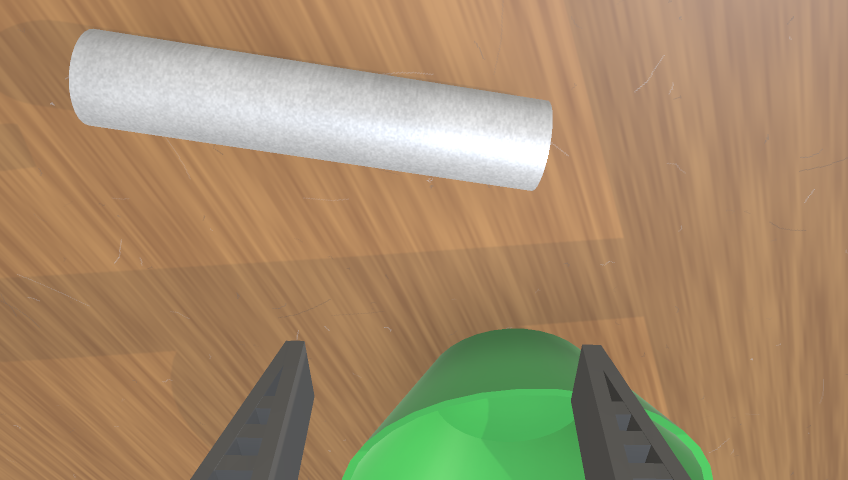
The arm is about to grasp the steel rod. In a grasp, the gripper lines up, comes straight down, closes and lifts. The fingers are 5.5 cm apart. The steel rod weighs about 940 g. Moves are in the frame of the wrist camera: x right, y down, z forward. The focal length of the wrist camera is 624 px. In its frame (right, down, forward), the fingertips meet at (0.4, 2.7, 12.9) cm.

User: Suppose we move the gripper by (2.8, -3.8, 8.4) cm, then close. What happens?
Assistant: The fingers miss it, and close on air.

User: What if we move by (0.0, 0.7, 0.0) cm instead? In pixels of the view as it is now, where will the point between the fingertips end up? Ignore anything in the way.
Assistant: (442, 406)

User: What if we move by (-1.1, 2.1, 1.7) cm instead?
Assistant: (394, 444)
